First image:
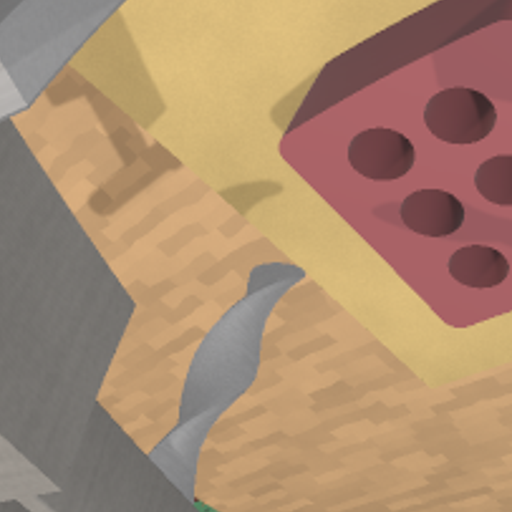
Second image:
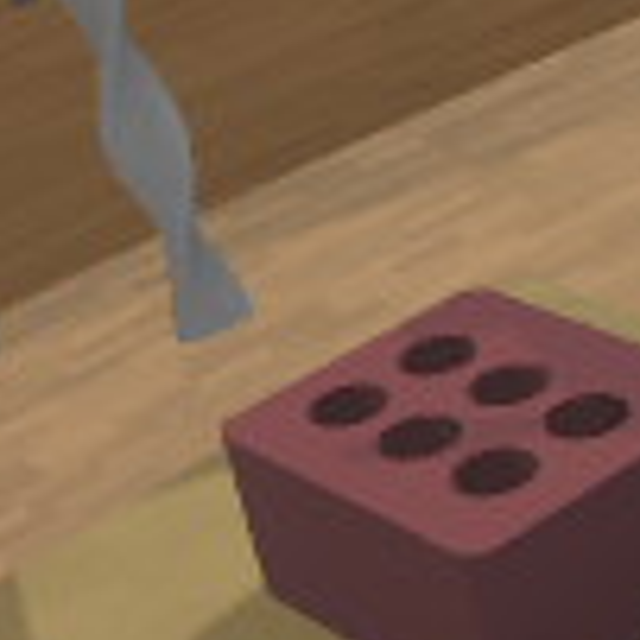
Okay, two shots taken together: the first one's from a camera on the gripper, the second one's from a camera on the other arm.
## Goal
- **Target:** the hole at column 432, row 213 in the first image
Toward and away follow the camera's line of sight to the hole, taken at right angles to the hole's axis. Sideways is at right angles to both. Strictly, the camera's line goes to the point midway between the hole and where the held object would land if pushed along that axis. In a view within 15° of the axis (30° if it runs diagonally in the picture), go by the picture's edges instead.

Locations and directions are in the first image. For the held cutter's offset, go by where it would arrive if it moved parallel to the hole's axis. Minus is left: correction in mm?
25.4 mm
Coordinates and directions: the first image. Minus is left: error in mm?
-25.4 mm
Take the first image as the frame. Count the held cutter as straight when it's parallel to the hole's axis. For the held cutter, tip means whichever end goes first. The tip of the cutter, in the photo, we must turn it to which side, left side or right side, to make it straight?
left
